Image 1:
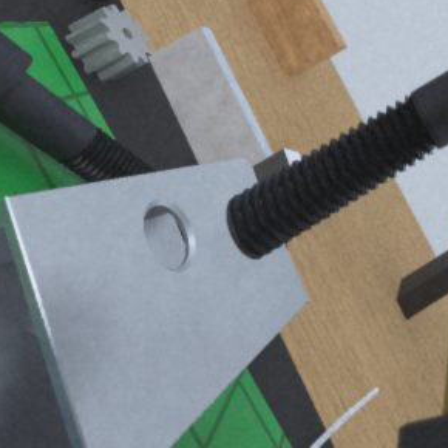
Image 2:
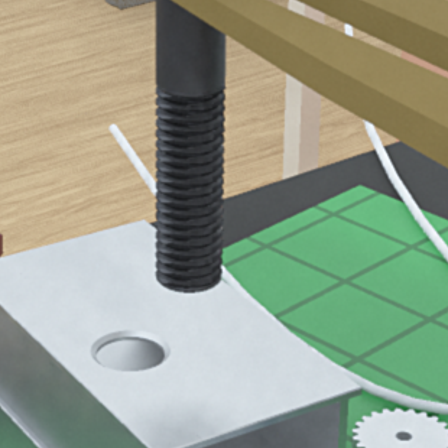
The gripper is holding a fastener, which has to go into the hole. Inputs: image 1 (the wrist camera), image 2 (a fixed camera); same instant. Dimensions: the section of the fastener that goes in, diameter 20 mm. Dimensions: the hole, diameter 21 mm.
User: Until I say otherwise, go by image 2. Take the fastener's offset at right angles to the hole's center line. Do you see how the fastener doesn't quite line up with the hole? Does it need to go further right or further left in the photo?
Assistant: It needs to go further left.
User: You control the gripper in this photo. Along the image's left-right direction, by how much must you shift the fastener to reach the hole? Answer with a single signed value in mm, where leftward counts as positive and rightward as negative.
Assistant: +17 mm
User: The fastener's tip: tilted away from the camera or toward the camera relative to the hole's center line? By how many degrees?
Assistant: 0 degrees
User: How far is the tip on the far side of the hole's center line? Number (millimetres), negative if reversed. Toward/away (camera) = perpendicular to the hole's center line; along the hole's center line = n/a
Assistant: -7
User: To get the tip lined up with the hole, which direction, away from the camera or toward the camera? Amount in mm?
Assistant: away, 7 mm
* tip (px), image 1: [245, 228]
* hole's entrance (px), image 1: [170, 233]
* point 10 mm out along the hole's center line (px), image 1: [199, 217]
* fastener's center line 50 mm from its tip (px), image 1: [394, 139]
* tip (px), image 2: [188, 278]
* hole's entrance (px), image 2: [130, 350]
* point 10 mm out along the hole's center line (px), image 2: [130, 321]
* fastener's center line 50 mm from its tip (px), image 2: [190, 120]
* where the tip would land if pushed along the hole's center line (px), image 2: [188, 362]
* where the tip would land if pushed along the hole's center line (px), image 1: [154, 282]
